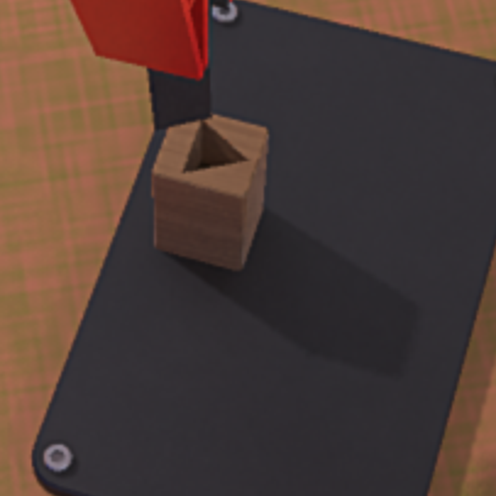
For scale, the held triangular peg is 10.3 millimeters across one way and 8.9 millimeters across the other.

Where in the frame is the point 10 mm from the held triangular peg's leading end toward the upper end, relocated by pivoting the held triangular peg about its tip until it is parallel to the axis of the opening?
(179, 76)
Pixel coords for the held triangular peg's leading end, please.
(179, 109)
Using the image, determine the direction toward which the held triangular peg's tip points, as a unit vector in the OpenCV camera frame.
[0.09, 0.35, 0.93]
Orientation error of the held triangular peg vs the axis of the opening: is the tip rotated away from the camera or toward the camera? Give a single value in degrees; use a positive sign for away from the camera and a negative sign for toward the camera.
+8
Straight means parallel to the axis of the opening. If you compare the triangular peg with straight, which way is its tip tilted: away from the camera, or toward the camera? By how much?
Away from the camera, 8 degrees
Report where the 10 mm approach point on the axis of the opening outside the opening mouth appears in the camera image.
(211, 120)
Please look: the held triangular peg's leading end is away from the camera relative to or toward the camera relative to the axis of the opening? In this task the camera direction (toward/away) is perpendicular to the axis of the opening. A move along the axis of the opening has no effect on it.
toward
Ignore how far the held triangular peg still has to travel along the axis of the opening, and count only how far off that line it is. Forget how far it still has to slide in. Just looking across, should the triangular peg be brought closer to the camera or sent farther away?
farther away
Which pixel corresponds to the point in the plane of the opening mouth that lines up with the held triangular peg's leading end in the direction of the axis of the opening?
(179, 173)
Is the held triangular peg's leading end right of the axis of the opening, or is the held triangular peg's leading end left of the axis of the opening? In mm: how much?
left, 6 mm
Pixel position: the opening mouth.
(210, 150)
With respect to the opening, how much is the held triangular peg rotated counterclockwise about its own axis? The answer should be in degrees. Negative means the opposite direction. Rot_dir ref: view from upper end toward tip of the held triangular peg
0
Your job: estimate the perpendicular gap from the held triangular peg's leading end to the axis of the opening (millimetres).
8 mm
